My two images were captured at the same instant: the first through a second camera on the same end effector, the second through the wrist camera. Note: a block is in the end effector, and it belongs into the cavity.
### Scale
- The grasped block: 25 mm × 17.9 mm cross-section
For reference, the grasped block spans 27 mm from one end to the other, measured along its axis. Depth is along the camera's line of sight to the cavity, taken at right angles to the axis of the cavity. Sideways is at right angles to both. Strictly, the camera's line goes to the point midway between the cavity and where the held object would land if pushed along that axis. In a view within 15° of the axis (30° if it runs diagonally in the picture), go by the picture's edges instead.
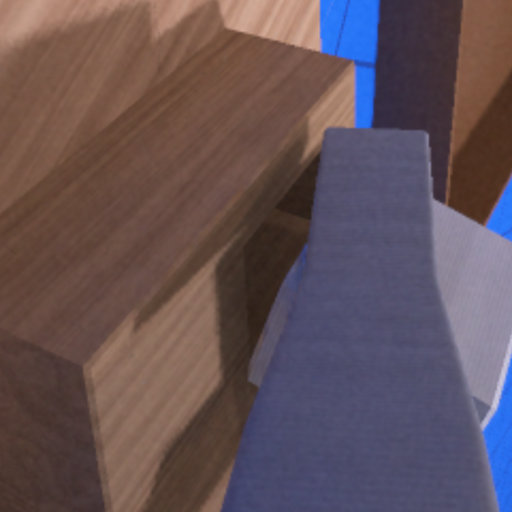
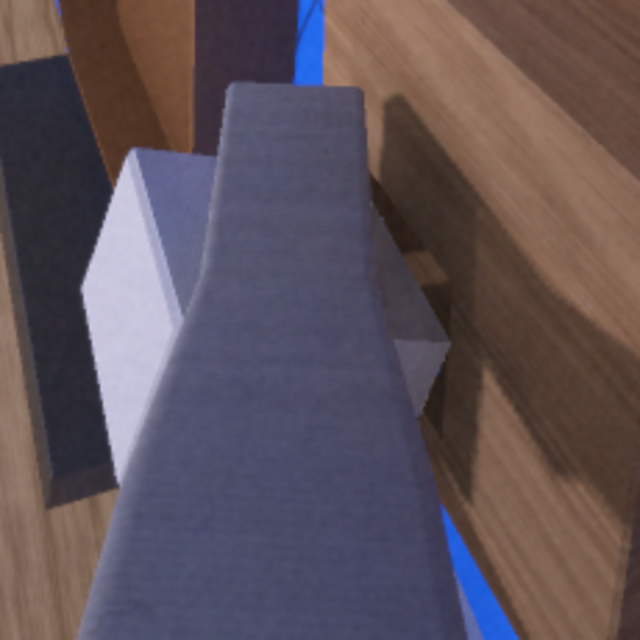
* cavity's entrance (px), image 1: (297, 237)
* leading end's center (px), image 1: (304, 261)
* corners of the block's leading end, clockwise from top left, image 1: (355, 164), (321, 244), (246, 368), (282, 282)
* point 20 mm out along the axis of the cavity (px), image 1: (432, 284)
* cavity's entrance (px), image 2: (387, 274)
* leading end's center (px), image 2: (375, 321)
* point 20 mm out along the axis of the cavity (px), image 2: (209, 322)
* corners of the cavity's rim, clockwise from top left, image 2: (340, 130), (452, 284), (441, 440), (336, 267)
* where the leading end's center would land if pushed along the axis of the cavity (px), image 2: (406, 312)
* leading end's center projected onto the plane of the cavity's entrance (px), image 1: (280, 252)
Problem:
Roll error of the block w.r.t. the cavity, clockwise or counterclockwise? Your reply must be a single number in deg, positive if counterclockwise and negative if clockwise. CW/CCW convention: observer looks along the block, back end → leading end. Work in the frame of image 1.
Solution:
-2.1
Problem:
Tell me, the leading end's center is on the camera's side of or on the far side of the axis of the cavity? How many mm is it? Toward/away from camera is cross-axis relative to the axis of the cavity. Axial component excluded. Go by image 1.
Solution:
3.9 mm to the camera's side
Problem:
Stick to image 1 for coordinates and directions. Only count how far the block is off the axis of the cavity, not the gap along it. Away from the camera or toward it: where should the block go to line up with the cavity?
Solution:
Away from it
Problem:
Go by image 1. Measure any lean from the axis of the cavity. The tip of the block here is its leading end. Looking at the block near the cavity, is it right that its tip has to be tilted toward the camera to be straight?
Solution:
No
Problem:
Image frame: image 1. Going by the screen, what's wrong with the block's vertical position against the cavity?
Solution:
It's low
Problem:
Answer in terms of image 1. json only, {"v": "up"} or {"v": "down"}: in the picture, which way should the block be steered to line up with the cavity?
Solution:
{"v": "up"}
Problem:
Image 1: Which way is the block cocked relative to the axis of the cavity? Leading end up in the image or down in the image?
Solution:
up
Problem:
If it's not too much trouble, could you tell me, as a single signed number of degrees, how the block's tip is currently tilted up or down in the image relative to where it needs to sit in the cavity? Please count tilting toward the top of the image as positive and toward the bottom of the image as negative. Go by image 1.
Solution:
+9.8°
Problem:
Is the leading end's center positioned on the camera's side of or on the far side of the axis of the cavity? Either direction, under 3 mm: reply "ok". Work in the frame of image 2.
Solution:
ok
